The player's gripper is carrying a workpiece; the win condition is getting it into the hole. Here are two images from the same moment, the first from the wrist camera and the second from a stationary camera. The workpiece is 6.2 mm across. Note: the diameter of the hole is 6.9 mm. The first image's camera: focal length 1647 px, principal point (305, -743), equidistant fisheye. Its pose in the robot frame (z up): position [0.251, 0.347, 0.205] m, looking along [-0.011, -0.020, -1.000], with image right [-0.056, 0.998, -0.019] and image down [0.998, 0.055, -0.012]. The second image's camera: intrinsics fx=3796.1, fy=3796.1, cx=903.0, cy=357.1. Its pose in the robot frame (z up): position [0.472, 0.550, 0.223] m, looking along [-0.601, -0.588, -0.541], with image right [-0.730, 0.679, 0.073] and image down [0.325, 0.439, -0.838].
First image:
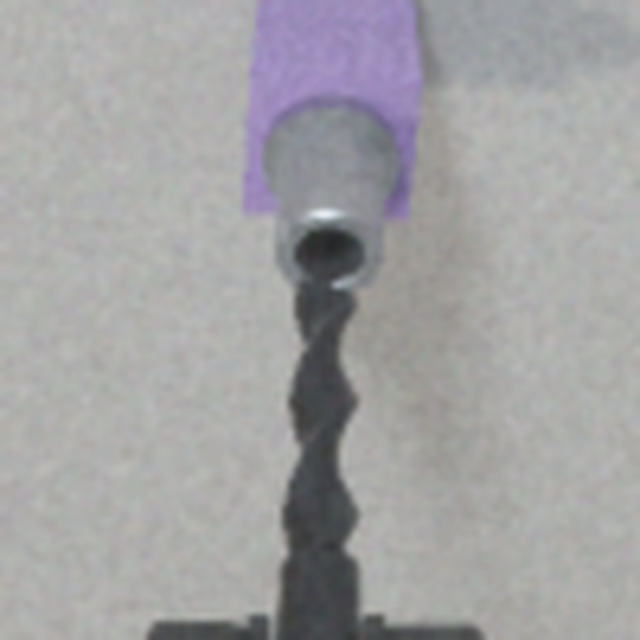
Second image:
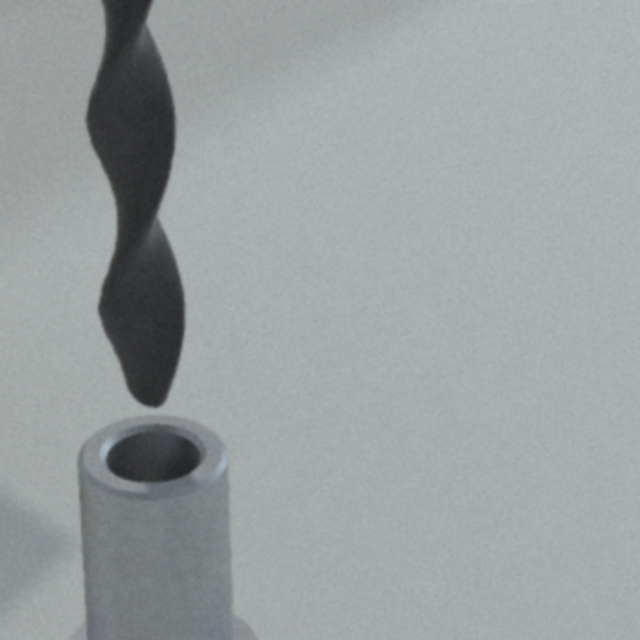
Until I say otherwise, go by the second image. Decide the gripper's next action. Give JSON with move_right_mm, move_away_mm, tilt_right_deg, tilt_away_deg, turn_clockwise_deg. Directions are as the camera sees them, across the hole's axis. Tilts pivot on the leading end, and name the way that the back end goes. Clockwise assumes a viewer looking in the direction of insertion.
{"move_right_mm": 0.3, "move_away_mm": 0.0, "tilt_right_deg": 1, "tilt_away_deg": 0, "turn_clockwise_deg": 0}
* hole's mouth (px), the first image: (329, 257)
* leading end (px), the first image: (327, 292)
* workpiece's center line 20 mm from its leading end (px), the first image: (324, 419)
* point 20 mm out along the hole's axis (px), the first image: (328, 375)
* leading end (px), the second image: (146, 385)
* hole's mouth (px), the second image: (153, 453)
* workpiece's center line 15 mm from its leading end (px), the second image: (136, 208)
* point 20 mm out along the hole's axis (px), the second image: (143, 219)
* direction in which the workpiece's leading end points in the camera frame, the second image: [-0.06, 0.84, 0.54]
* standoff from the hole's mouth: 6.0 mm
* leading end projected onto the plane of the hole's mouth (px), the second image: (149, 453)
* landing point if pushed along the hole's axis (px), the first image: (328, 259)
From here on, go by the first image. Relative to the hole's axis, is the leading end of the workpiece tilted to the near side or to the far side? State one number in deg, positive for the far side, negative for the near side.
-1
